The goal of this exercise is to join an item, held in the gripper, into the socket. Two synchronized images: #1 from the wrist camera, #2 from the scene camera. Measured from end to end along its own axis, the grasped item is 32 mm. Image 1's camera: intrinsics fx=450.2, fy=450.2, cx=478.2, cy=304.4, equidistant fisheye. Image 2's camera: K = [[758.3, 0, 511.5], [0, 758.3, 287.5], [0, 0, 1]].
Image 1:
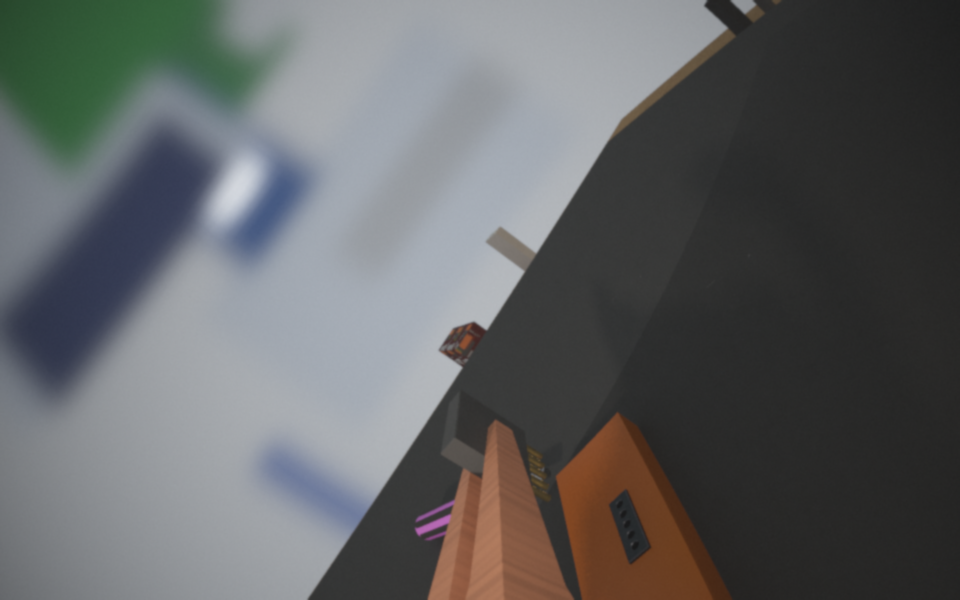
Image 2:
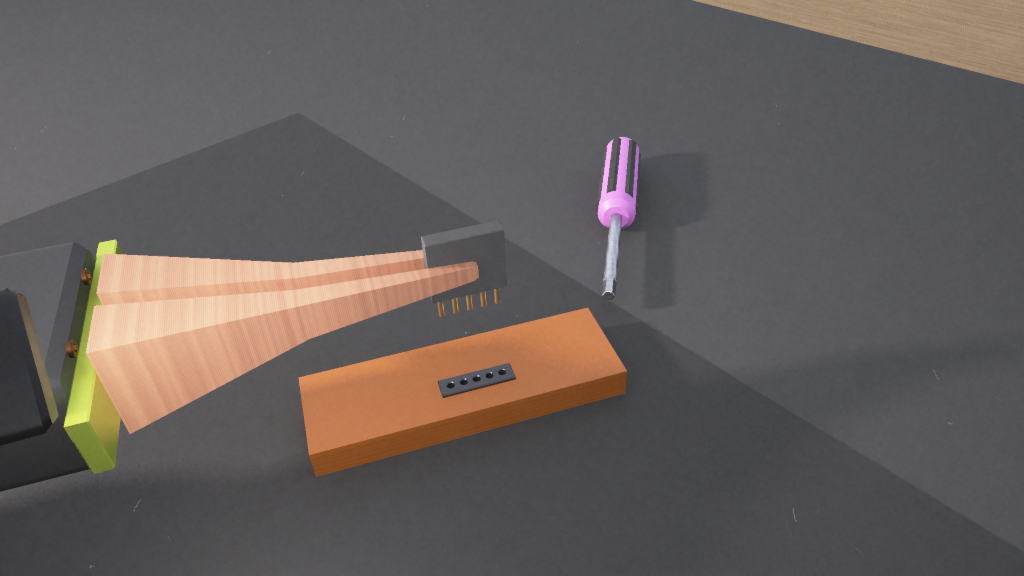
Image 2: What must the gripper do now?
It's lined up and straight, so slide it straight in.
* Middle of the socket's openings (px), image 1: (626, 523)
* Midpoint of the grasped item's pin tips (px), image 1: (544, 476)
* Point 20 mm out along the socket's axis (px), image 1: (582, 499)
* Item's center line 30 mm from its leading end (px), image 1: (458, 423)
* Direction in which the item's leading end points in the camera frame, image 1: [0.80, 0.58, 0.14]
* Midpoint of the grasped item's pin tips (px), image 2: (469, 308)
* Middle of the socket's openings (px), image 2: (476, 378)
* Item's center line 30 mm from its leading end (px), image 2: (463, 238)
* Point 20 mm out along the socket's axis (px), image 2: (472, 340)
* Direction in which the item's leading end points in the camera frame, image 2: [0.04, 0.78, 0.63]
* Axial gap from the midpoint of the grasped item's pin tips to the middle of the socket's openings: 35 mm
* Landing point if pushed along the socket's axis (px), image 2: (476, 378)
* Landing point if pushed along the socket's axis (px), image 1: (627, 523)
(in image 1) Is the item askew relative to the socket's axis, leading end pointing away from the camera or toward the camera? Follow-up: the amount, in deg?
0 degrees
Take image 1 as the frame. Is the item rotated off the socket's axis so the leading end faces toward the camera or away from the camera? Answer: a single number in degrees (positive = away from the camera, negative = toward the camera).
0
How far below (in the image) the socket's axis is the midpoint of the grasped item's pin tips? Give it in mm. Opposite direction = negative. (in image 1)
0
